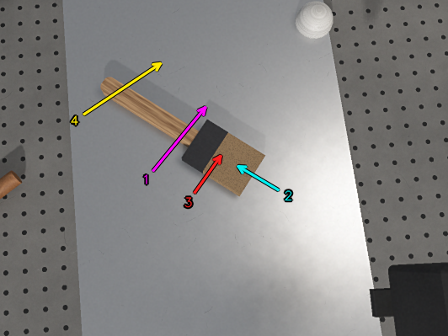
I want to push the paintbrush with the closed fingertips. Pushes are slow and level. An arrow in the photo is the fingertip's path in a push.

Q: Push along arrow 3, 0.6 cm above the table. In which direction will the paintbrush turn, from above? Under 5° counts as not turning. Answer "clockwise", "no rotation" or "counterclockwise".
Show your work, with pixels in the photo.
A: The push goes from [194, 192] to [220, 156].
In the photo, it goes mostly up.
The center of mass is at [193, 139].
The push's line passes right of the center of mass.
Pushing up, right of the center of mass, turns it counterclockwise.
Answer: counterclockwise
